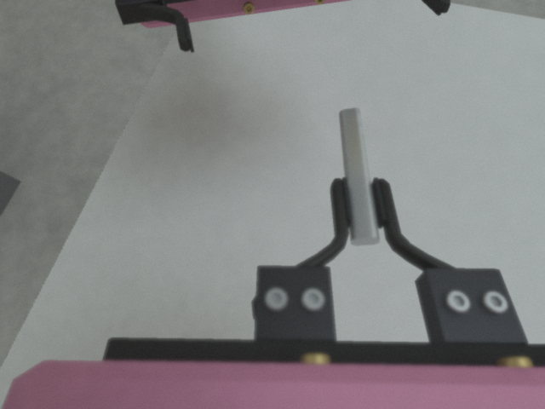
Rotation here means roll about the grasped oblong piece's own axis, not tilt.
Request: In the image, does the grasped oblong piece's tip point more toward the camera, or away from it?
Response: Away
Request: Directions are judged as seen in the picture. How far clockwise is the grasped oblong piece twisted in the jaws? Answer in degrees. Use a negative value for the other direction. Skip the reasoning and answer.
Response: -14
